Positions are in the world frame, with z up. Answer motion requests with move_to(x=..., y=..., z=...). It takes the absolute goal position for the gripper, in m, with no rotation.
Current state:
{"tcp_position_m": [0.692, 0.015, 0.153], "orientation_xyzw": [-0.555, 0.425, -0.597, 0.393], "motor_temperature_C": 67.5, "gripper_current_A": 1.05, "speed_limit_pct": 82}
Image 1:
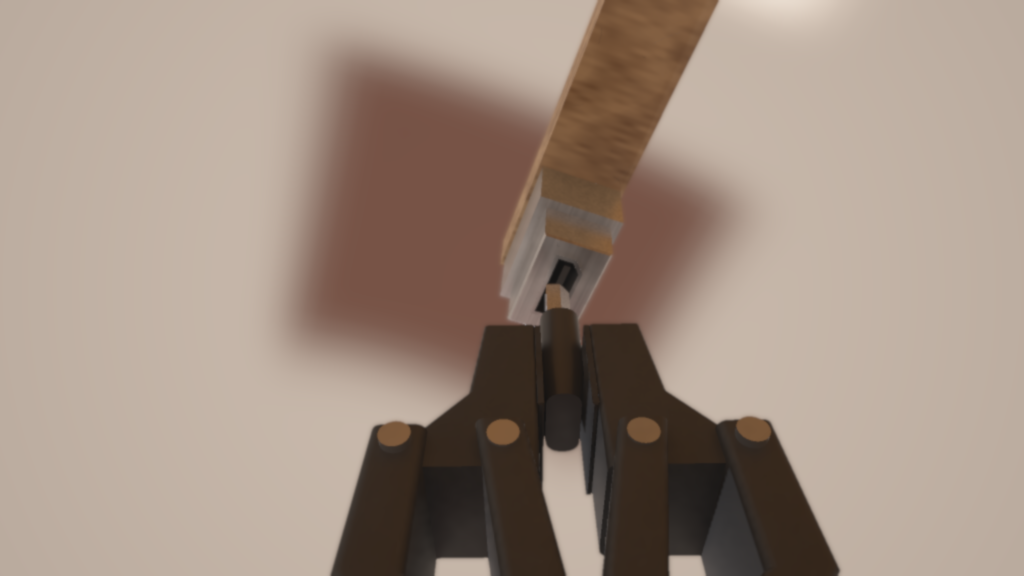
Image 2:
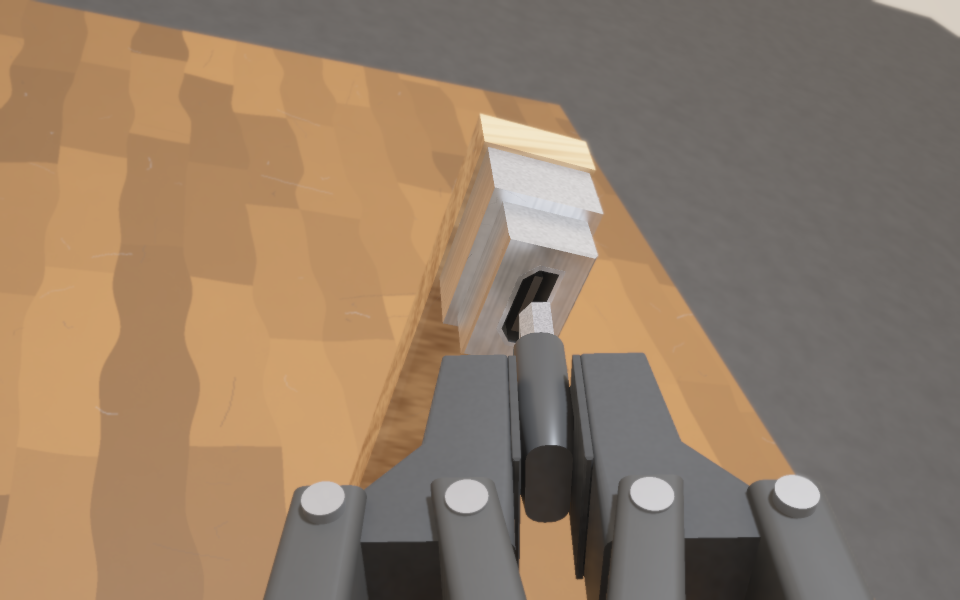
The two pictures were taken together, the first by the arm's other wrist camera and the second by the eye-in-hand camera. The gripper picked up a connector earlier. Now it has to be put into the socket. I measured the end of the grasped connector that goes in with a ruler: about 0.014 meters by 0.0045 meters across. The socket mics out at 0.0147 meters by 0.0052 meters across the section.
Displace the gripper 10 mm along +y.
move_to(x=0.692, y=0.025, z=0.153)
